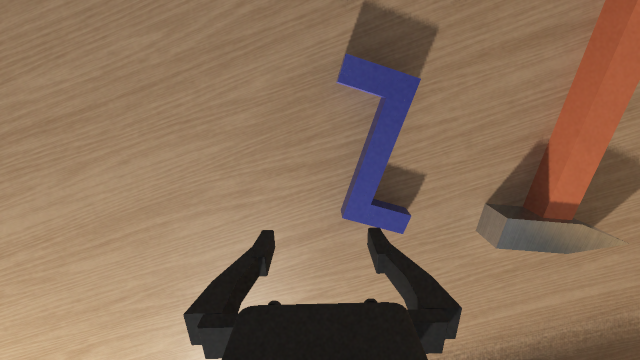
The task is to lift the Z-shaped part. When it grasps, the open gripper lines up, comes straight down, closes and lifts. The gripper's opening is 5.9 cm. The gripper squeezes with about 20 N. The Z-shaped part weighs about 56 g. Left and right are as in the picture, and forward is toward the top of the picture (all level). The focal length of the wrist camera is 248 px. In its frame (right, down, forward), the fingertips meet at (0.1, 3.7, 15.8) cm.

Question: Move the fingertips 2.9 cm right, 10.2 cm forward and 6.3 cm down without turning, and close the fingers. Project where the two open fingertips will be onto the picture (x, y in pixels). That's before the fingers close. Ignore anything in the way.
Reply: (320, 72) and (399, 71)

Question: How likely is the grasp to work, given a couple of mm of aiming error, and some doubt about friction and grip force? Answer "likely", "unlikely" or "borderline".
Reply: unlikely

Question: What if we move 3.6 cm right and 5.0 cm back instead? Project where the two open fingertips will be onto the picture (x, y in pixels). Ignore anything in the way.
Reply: (330, 299) and (413, 297)
